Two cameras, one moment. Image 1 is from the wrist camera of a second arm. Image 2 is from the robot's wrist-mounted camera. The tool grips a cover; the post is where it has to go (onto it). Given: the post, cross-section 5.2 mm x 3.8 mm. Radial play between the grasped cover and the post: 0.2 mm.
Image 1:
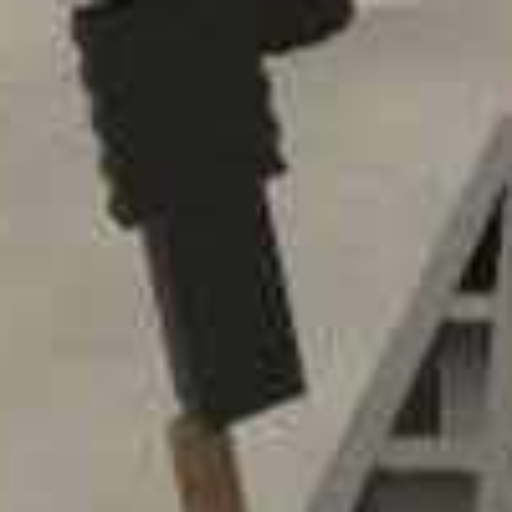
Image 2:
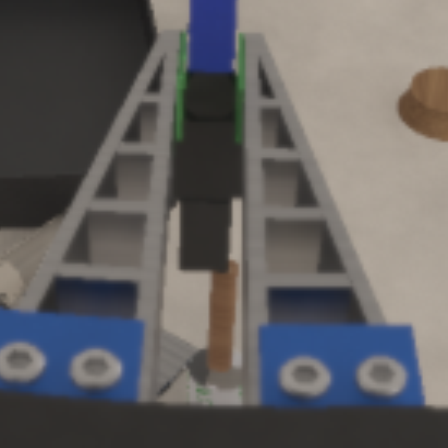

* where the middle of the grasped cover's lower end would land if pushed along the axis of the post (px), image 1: (242, 401)
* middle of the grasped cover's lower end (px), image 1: (242, 398)
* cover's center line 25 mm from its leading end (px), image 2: (207, 163)
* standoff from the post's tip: 0.2 mm
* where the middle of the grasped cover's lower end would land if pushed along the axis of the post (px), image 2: (204, 258)
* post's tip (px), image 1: (194, 414)
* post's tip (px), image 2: (225, 262)
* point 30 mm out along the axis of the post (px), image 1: (127, 85)
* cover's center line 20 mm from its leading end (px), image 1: (196, 180)
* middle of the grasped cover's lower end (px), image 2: (204, 257)
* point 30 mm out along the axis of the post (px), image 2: (231, 144)
